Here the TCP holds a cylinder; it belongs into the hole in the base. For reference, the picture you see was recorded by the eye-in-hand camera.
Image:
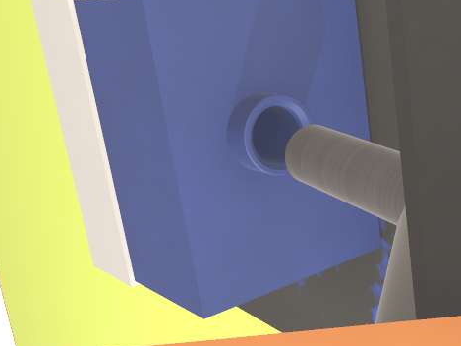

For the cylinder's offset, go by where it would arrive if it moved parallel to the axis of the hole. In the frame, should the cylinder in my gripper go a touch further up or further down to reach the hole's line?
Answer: up
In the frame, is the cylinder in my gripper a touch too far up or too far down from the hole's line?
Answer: down
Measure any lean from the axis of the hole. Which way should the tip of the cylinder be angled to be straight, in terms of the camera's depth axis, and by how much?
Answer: Toward the camera, 4°
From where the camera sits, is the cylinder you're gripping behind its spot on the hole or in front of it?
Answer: Behind
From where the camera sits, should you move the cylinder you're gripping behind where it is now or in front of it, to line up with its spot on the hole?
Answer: In front
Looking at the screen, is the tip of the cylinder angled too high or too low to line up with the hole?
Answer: Too high
